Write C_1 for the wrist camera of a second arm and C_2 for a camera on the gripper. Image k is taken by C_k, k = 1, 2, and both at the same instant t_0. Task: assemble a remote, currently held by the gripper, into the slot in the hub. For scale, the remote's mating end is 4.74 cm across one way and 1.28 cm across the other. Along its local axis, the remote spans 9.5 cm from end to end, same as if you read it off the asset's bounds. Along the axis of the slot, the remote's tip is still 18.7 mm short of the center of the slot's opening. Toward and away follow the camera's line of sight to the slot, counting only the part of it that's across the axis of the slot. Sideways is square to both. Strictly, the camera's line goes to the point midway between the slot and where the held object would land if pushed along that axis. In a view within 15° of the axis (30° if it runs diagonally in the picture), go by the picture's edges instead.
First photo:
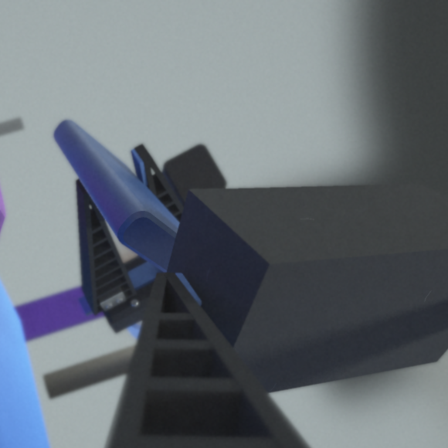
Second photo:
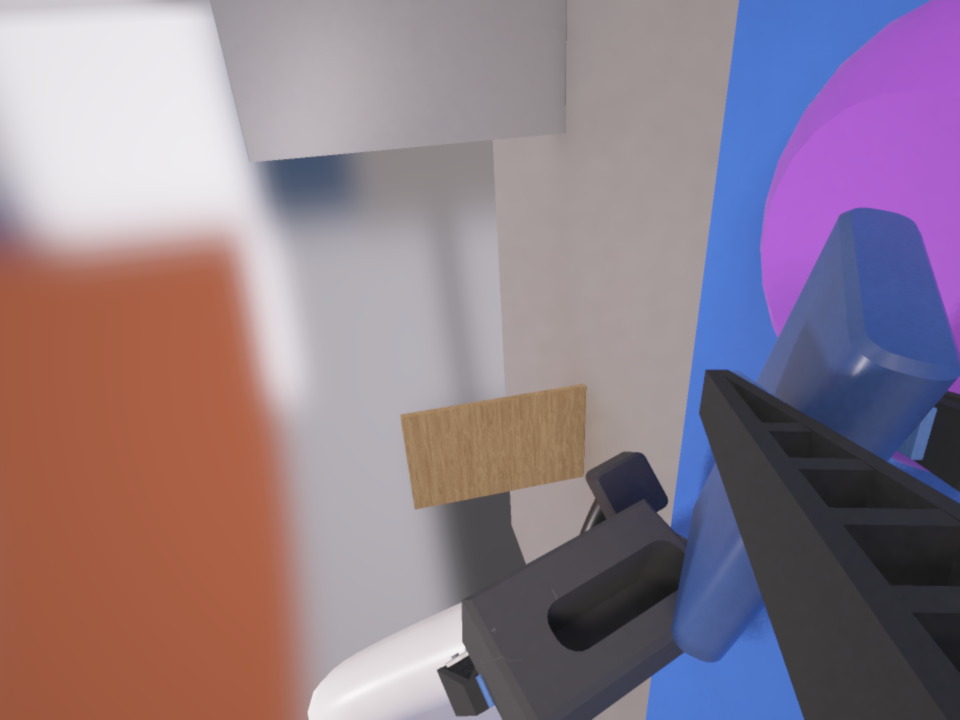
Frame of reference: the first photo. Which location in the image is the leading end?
(175, 257)
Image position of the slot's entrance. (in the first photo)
(257, 255)
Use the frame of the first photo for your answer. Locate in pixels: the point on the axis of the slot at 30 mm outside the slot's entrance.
(205, 206)
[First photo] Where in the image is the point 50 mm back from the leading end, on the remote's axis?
(122, 191)
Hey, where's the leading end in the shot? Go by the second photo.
(706, 573)
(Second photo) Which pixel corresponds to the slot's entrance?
(622, 591)
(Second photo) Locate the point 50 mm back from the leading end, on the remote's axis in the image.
(779, 455)
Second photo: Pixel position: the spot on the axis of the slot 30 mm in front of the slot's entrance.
(645, 538)
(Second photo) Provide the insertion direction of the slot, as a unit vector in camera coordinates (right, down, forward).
[-0.01, 0.75, 0.66]
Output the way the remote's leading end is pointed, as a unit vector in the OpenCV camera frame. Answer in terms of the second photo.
[-0.01, 0.75, 0.66]
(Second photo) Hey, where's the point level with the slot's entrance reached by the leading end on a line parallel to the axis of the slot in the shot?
(687, 604)
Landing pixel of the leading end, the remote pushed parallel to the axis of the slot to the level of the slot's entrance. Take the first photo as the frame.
(203, 293)
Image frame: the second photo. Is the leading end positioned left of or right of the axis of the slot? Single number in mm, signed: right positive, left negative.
+16.6
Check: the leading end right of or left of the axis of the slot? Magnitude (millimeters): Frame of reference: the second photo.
Right, 16.6 mm
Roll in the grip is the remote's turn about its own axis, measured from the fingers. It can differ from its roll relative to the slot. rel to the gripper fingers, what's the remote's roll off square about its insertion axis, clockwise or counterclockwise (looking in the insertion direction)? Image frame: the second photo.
clockwise
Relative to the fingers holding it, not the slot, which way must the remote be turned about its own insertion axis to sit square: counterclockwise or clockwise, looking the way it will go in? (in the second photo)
Counterclockwise
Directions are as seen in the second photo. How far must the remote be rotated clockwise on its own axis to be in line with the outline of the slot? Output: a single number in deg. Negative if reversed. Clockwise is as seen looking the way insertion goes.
+35.3
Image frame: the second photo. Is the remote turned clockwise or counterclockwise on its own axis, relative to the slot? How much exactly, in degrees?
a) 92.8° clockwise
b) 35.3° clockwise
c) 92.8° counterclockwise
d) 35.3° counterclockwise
d
